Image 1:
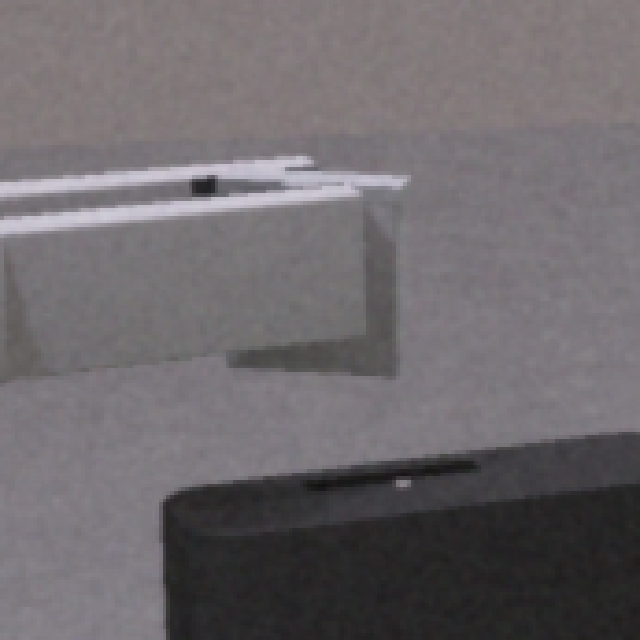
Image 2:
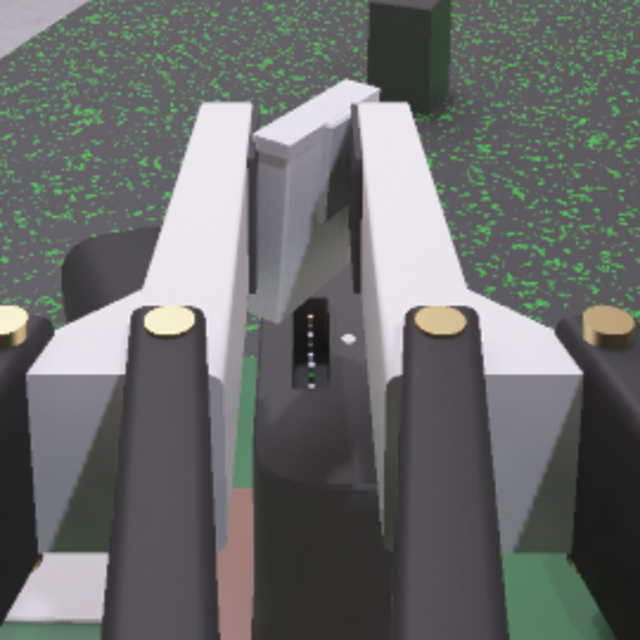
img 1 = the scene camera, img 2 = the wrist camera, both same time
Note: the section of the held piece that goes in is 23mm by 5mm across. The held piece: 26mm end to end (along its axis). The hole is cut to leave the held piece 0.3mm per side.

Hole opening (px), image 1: [391, 475]
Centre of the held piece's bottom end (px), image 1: [315, 367]
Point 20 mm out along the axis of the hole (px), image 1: [386, 328]
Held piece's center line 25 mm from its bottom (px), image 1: [314, 183]
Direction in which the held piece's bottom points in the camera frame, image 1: [-0.03, 0.98, 0.19]
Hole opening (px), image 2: [311, 340]
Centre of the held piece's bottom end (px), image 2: [306, 282]
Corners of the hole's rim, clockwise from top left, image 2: [293, 297], [328, 297], [331, 390], [291, 390]
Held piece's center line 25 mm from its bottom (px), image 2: [319, 115]
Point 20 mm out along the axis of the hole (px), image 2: [311, 220]
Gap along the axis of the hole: 15.7 mm
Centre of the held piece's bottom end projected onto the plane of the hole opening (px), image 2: [306, 380]
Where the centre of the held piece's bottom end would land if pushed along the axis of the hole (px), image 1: [320, 483]
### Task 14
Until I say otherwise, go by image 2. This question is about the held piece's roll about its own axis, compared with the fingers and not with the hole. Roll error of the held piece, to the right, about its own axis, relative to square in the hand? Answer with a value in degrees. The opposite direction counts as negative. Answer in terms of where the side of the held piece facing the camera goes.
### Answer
-31
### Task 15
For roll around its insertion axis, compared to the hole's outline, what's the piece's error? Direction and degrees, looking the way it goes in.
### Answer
Clockwise 31°
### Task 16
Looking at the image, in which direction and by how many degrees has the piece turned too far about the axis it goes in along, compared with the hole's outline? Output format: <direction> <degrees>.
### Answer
clockwise 31
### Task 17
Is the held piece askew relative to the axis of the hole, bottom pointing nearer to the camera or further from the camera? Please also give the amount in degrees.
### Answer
Nearer, 1°
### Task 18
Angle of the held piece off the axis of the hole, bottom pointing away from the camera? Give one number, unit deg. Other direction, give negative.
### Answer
-1
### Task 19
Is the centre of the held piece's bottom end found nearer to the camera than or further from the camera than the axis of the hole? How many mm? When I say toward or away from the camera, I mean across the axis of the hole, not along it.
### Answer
Nearer, 9.6 mm
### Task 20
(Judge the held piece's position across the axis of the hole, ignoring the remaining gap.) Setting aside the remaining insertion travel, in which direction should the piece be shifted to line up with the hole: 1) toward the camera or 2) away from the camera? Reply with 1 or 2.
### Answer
2
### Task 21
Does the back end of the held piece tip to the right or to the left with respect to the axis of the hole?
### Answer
Right
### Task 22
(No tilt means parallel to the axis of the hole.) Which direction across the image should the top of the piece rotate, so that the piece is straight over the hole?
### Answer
Left
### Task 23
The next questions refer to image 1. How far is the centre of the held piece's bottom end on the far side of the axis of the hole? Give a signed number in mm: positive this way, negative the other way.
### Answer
-1.8
